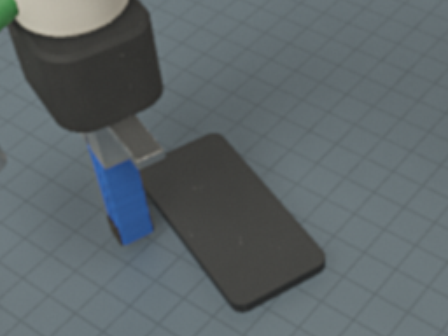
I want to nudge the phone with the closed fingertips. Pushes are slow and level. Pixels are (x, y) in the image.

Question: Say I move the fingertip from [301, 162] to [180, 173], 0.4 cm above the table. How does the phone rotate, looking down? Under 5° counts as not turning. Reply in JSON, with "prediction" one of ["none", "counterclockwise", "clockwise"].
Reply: {"prediction": "counterclockwise"}
